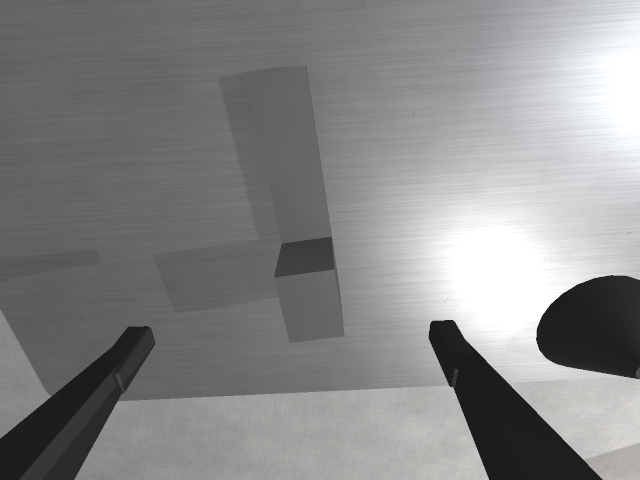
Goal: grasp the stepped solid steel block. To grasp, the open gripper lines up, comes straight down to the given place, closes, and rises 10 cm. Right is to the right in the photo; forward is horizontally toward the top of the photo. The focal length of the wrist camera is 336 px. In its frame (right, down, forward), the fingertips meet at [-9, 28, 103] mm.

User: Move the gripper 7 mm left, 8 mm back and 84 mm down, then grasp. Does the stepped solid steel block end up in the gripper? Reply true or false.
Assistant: true

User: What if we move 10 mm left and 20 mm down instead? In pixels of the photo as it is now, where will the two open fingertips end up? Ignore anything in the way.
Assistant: [151, 297] and [384, 292]

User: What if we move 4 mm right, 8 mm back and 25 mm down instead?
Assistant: [196, 306] and [415, 302]

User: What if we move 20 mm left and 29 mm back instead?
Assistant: [113, 403] and [358, 398]

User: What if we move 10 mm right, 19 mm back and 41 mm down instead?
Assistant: [226, 305] and [417, 301]

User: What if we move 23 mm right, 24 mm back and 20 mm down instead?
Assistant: [248, 349] and [464, 344]

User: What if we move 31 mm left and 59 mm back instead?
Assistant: [103, 457] and [324, 453]
